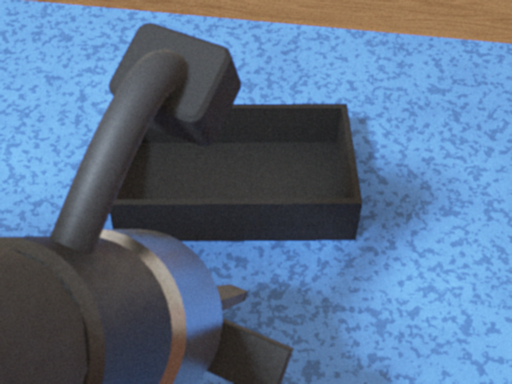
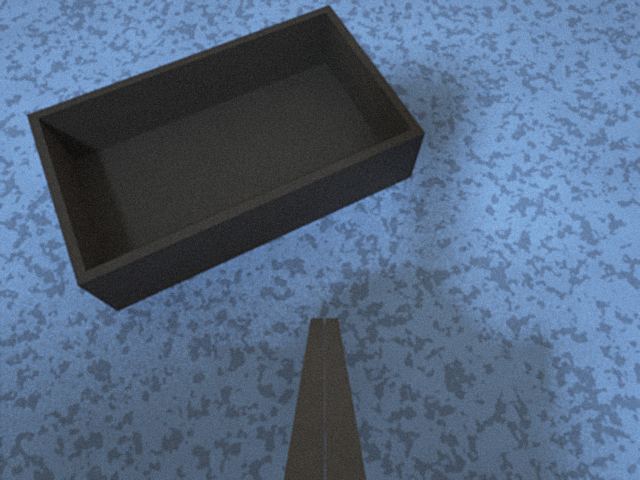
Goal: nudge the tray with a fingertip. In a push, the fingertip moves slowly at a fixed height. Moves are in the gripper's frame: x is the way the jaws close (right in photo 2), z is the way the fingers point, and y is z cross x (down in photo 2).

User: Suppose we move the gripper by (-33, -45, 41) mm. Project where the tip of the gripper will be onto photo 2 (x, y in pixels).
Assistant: (248, 185)

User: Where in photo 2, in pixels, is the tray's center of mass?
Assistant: (232, 154)

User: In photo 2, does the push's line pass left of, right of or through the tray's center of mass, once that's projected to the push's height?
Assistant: Through it

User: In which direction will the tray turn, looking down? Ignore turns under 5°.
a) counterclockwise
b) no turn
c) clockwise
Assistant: b
